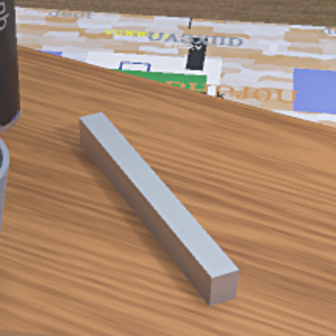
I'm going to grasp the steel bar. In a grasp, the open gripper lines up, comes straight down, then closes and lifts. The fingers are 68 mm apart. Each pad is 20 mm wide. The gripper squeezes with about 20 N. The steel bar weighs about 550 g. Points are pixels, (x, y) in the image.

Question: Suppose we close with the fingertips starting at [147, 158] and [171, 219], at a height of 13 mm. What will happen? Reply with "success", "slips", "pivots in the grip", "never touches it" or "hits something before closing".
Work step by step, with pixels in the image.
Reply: Way in: a finger hits the steel bar at [184, 207].
Answer: hits something before closing
